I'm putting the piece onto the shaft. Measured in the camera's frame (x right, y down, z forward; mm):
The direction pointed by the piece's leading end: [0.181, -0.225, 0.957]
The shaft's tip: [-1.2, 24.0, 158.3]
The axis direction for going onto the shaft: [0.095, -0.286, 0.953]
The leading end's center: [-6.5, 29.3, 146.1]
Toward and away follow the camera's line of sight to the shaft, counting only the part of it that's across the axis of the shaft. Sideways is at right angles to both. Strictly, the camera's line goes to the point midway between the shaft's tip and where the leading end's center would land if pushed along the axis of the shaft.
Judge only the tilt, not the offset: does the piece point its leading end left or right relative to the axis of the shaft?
Right
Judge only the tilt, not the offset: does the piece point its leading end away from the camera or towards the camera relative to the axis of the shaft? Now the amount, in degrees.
2 degrees away
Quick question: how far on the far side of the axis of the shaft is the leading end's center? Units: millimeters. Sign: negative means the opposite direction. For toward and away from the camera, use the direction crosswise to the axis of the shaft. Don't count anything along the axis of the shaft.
2
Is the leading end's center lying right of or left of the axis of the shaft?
Left
